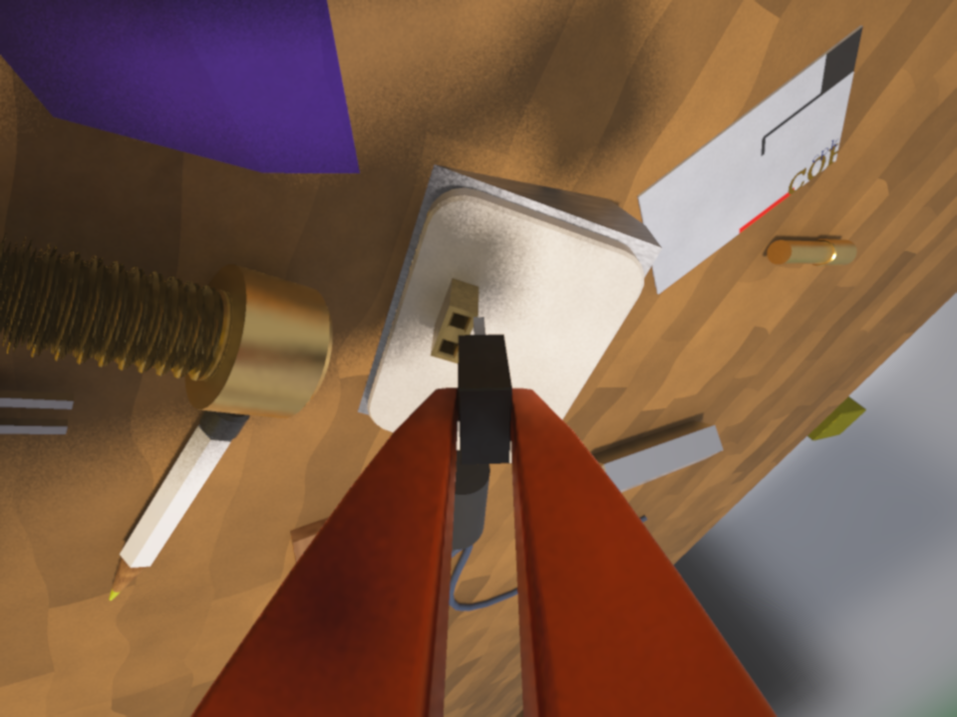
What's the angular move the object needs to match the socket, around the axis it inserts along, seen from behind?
20 degrees clockwise
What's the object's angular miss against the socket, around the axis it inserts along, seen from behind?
20 degrees counterclockwise
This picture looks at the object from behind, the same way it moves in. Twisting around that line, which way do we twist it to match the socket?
Clockwise.
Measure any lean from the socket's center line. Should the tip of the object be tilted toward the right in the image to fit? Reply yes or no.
yes
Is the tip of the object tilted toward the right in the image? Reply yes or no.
no
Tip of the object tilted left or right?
Left
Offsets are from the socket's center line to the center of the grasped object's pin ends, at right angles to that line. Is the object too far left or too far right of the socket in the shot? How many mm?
Right, 6 mm
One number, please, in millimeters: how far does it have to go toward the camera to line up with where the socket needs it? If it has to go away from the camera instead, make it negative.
-4 mm
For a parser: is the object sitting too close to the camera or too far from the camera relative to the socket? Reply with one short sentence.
It is too close to the camera.
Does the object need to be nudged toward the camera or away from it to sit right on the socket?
Away from it
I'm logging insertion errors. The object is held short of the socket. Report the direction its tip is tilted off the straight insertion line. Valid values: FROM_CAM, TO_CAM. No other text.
FROM_CAM
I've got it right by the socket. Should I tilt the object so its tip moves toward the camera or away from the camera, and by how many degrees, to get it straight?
Tip toward the camera, 3°
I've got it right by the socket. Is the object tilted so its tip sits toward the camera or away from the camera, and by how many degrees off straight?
Tip away from the camera, 3°
